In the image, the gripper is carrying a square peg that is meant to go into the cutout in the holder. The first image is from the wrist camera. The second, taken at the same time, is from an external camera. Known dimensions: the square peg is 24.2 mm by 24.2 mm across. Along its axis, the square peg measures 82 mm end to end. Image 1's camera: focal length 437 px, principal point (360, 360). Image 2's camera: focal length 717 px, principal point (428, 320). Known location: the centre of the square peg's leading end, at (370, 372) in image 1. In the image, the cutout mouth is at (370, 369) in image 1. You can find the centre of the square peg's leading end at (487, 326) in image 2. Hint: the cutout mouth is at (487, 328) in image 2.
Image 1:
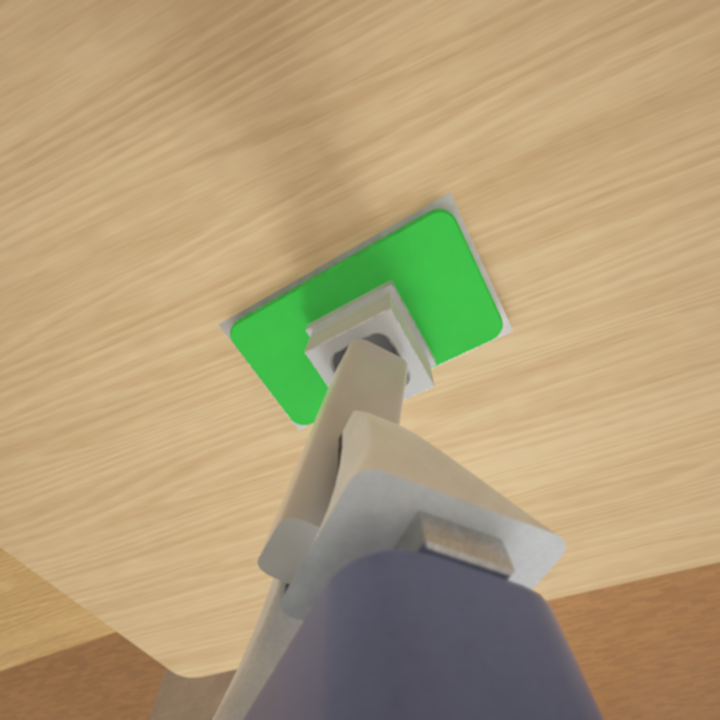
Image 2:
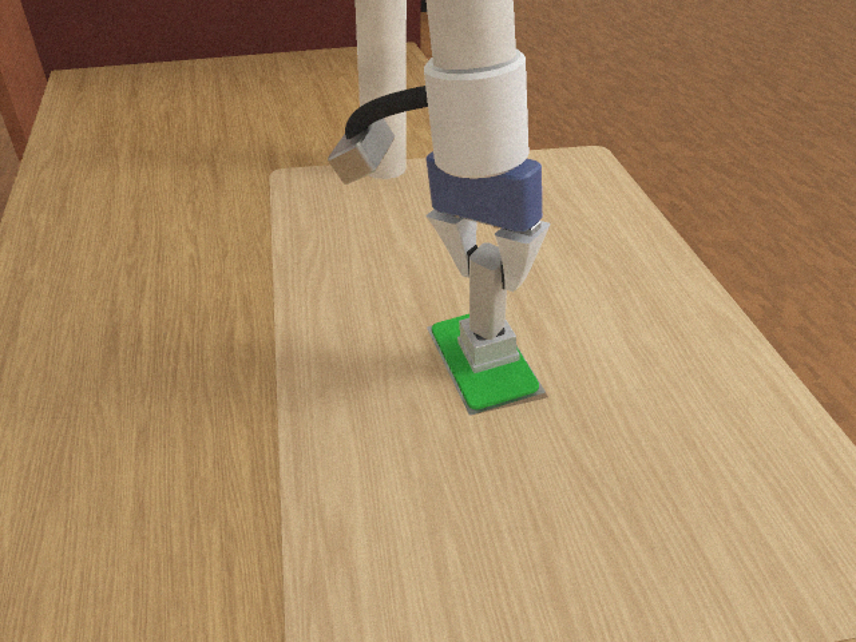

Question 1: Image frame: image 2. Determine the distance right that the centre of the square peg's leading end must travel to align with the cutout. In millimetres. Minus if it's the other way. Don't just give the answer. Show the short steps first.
Tip at (487, 326), cutout at (487, 328)
Gap along the axis ≈ 2.3 mm
Pushed straight in, it lands at (487, 328)
Its miss has a component of 0.0 px right
Scale that way ≈ 1.19 px/mm
Offset = 0.0 / 1.19 = 0.0 mm
=> 0.0
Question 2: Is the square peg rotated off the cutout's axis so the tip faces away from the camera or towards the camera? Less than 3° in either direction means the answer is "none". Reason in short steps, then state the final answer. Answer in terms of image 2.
Tip at (487, 326)
50 mm back along its center line: (488, 285)
If it were straight, that would be at (485, 279)
The difference has a component of 5.3 px towards the camera
At about 0.79 px/mm, that's 5.3 / 0.79 = 6.7 mm
Its tail end leans asin(6.7 / 50) = 8° that way, so its tip points away from the camera
=> Away
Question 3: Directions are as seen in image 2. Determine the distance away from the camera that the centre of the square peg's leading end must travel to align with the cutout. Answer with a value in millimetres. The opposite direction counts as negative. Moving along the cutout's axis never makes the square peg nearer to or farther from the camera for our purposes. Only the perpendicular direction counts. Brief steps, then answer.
Image 2: tip at (487, 326), cutout at (487, 328)
Image 1: tip at (370, 372), cutout at (370, 369)
Let g be the gap along the axis, d the offset away from image 2's camera, and s the offset to the right in image 2
s ≈ 0.0 mm
In image 2 it looks 1.6 mm out along the axis: 0.74 g + 0.67 d = 1.6
In image 1 it looks -0.1 mm across the axis (right is positive): 0.98 d + 0.22 s = -0.1
Solving: g = 2.3 mm, d = -0.1 mm
=> 0.1
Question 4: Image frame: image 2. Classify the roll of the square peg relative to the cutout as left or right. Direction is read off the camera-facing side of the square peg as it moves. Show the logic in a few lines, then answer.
Across its tip, its midline runs from (475, 319) to (499, 332)
Matched to the cutout, that would run from (482, 316) to (492, 336)
So it's rolled about 35° right
=> Right
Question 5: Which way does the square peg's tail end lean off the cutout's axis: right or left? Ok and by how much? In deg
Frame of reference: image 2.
3° right
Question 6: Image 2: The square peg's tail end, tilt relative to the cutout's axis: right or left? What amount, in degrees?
3° right
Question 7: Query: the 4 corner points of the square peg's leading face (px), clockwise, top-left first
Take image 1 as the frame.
(354, 334), (412, 363), (384, 407), (330, 381)
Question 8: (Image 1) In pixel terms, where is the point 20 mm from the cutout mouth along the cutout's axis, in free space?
(368, 396)
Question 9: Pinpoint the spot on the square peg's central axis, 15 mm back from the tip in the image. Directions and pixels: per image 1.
(363, 394)
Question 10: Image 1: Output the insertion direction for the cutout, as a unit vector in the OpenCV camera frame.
[0.05, -0.45, 0.89]
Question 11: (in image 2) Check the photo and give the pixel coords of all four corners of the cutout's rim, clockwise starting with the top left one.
(468, 323), (495, 315), (506, 333), (478, 341)
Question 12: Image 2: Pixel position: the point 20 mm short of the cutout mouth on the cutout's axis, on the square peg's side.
(486, 310)
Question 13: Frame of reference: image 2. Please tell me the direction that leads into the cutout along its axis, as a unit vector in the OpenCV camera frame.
[0.09, 0.75, 0.66]
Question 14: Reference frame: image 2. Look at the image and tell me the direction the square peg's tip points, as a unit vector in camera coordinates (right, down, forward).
[0.04, 0.65, 0.76]
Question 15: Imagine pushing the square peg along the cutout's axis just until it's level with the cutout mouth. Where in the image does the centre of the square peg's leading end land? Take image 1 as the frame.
(370, 369)
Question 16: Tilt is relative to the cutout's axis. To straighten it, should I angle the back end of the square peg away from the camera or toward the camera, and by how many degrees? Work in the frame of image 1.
Toward the camera, 4 degrees
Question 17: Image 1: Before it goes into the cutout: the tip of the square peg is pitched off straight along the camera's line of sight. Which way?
Toward the lens
